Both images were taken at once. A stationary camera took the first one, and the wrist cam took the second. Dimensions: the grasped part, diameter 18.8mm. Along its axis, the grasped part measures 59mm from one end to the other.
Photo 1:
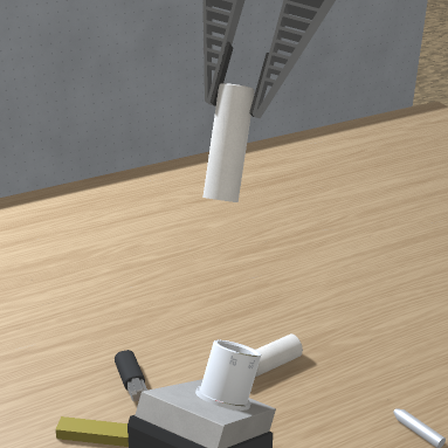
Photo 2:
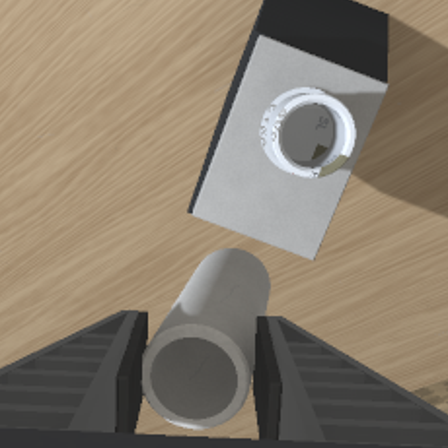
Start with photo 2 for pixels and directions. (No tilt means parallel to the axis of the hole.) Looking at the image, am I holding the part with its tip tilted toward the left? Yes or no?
No
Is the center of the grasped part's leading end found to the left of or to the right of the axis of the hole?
left
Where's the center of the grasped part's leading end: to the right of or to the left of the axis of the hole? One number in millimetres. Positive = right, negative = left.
-29
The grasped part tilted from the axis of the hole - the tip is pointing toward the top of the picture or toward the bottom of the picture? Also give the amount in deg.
0 degrees
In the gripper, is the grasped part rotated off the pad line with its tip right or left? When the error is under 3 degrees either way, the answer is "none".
right
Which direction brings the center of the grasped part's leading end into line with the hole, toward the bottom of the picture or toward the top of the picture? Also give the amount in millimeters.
up, 31 mm
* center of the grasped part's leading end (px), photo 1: (220, 199)
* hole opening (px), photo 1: (237, 347)
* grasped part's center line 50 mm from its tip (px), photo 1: (234, 104)
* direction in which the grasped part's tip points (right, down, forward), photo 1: [-0.15, 0.99, 0.09]
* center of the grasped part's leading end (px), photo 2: (231, 285)
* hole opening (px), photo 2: (314, 136)
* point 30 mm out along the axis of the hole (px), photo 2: (327, 142)
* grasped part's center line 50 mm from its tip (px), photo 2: (201, 358)
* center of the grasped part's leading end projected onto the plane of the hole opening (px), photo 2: (226, 227)
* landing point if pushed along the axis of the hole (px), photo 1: (180, 342)
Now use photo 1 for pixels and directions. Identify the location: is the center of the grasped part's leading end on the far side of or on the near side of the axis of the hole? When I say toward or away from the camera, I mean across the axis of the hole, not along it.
near side
